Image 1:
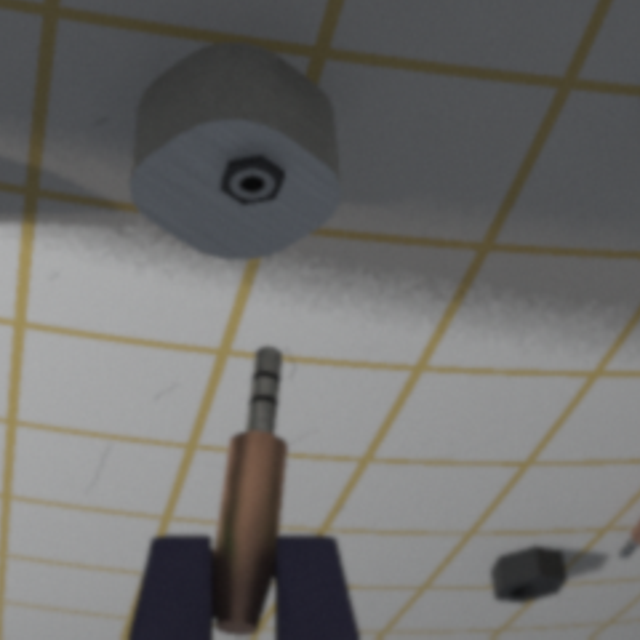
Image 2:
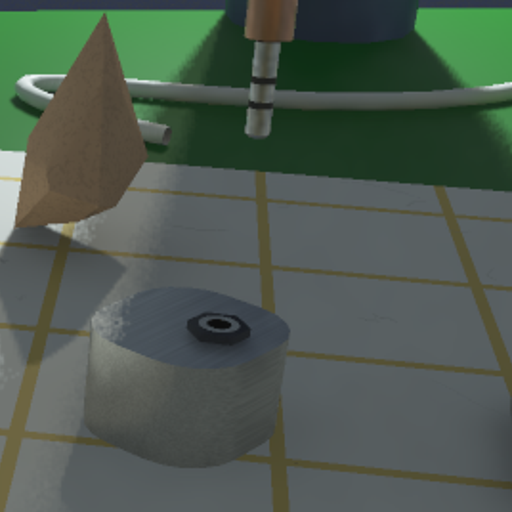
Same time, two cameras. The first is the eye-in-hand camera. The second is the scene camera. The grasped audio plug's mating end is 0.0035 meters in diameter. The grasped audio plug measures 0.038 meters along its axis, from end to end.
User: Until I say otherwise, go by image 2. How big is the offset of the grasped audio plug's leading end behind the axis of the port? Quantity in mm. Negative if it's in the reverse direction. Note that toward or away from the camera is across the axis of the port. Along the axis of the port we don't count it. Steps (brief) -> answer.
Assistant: Image 2: tip at (256,136), port at (219,324)
Image 1: tip at (269,351), port at (252,184)
Let g be the gap along the axis, d the offset away from image 2's camera, and s the offset to the right in image 2
s ≈ 1.9 mm
In image 2 it looks 27.5 mm out along the axis: 0.92 g + 0.4 d = 27.5
In image 1 it looks 2.0 mm across the axis (right is positive): -0.97 d + 0.25 s = 2.0
Solving: g = 30.6 mm, d = -1.6 mm
Final answer: -1.6
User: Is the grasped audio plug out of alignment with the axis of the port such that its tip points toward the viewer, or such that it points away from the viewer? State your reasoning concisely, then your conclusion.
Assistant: If it were straight, the grasped audio plug would be seen about 74° from end-on
It's seen about 79° from end-on
Its rear end leans 79 - 74 = 5° away from the viewer, so its tip points toward the viewer
Final answer: Toward
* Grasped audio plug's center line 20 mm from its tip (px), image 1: (253,488)
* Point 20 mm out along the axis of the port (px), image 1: (253,292)
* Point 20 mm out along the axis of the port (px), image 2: (235,202)
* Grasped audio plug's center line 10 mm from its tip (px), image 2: (265,66)
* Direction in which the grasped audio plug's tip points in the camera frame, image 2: [-0.04, 0.92, 0.39]
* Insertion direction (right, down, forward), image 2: [-0.03, 0.87, 0.49]
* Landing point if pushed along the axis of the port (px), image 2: (230,329)
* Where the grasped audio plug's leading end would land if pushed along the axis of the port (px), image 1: (265,177)
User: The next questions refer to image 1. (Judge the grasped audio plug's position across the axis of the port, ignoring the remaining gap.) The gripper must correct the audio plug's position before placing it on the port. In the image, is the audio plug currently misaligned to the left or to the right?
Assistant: To the right
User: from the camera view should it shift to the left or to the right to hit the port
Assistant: to the left
